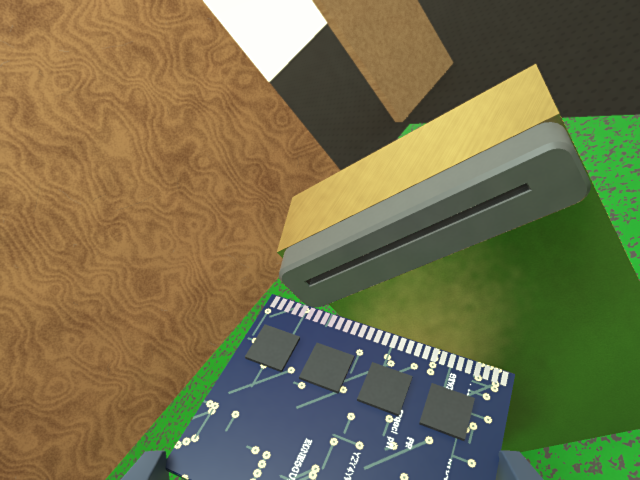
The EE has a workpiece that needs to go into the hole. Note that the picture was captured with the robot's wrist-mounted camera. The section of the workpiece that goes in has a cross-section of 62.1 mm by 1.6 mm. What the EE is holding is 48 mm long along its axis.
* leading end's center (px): (385, 332)
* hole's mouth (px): (405, 241)
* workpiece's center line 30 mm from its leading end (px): (338, 444)
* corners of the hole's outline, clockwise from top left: (307, 280), (523, 185), (527, 191), (311, 285)
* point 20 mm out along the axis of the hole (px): (404, 301)
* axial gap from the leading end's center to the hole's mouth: 16.5 mm
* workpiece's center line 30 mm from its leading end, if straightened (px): (379, 450)
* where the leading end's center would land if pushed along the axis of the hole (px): (387, 284)
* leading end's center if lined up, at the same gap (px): (405, 289)
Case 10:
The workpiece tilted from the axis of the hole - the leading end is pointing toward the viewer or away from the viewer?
toward
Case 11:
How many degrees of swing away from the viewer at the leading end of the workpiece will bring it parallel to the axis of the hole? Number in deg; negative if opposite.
3
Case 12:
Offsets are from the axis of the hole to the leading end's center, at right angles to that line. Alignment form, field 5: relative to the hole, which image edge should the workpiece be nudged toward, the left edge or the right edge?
Right edge
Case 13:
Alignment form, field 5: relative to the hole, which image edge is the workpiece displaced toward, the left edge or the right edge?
Left edge
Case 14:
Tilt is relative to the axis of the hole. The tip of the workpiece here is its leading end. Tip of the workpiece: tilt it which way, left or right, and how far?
17° to the left
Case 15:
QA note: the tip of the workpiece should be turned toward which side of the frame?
Left
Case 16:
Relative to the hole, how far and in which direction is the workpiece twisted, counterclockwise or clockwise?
It's twisted 36° clockwise.
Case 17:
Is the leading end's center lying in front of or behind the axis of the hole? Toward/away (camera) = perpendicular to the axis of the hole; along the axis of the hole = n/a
behind
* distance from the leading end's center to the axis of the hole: 16.2 mm
